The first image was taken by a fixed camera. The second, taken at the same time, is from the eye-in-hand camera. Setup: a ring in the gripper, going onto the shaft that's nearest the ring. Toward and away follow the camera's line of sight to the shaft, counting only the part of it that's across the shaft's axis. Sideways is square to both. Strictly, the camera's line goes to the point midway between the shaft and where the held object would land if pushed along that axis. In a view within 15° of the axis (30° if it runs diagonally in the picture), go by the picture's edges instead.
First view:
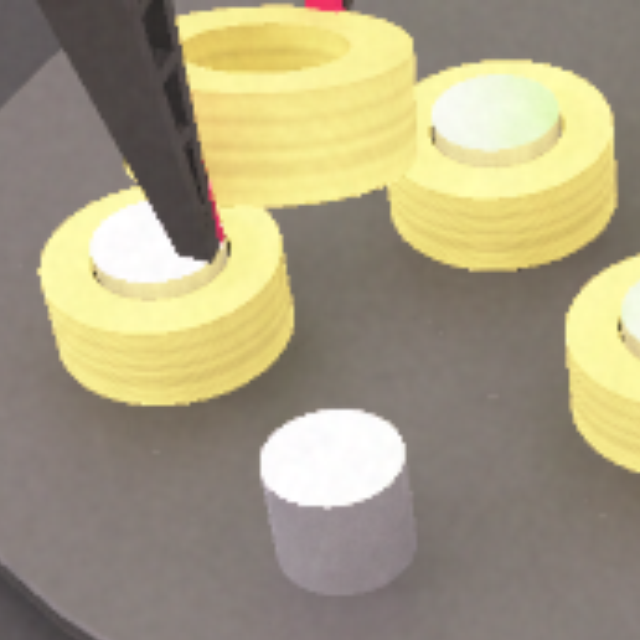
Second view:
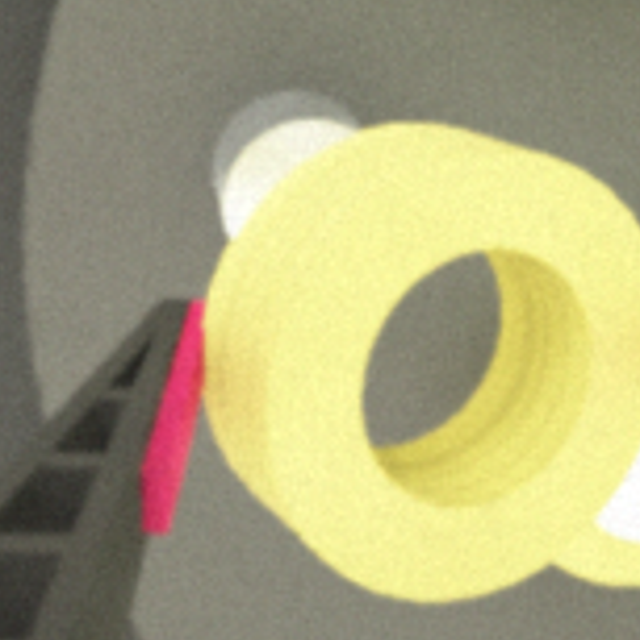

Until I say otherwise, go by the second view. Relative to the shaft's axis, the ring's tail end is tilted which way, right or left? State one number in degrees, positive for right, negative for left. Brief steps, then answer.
Leading end at [398, 330]
10 mm back along its center line: [444, 357]
If it were straight, that would be at [416, 366]
The difference has a component of 28.4 px right
At about 9.79 px/mm, that's 28.4 / 9.79 = 2.9 mm
Its tail end leans asin(2.9 / 10) = 17° that way, so its leading end points left
Final answer: 17
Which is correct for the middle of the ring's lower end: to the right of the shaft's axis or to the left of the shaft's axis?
Right
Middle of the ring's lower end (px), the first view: [271, 158]
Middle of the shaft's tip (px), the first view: [332, 457]
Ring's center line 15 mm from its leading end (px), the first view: [265, 62]
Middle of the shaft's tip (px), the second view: [309, 203]
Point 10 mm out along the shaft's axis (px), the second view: [318, 222]
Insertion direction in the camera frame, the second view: [-0.16, -0.23, 0.96]
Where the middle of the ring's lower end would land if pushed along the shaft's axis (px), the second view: [321, 184]
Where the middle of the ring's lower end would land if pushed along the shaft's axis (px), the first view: [321, 447]
